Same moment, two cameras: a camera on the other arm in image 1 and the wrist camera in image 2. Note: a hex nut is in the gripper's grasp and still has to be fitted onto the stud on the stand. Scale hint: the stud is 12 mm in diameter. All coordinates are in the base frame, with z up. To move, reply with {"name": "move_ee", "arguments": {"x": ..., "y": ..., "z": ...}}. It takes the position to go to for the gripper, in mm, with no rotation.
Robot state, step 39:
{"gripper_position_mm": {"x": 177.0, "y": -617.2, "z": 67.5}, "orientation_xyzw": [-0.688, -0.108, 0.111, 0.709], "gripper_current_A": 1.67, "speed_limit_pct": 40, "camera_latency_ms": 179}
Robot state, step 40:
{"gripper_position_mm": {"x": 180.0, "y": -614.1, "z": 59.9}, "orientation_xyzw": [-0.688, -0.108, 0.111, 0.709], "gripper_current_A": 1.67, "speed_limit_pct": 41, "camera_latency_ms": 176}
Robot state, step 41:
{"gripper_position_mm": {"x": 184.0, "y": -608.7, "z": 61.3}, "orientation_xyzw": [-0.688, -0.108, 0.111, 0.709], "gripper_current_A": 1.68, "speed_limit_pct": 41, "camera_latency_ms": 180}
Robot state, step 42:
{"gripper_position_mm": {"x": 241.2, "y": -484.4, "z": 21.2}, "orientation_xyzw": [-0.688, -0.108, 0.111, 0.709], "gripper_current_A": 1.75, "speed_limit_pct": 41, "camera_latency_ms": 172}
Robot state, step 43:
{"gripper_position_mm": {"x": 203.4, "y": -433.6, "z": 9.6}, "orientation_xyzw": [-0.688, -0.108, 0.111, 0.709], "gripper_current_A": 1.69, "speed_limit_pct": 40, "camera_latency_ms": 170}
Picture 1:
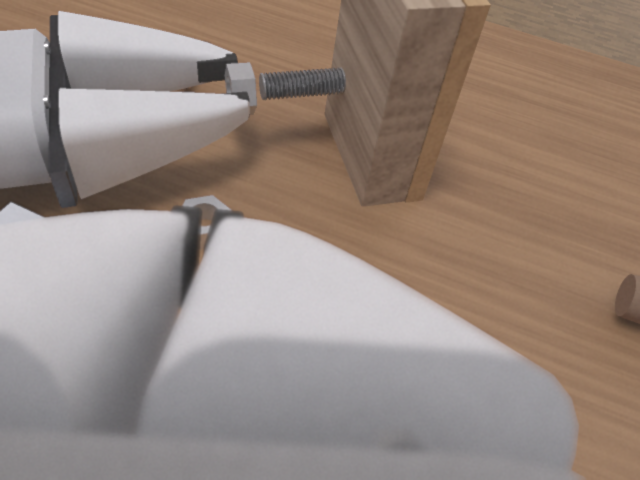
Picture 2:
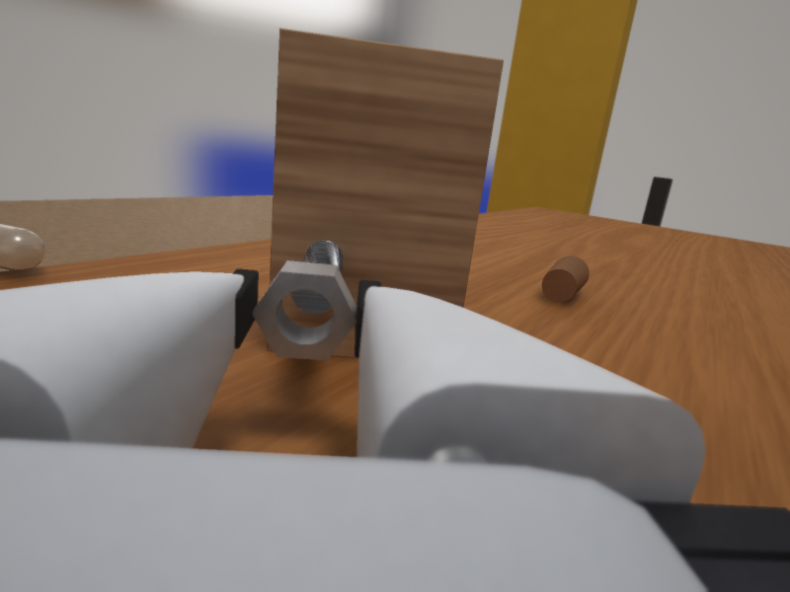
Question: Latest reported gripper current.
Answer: 1.69 A

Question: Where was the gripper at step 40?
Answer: {"x": 180.0, "y": -614.1, "z": 59.9}
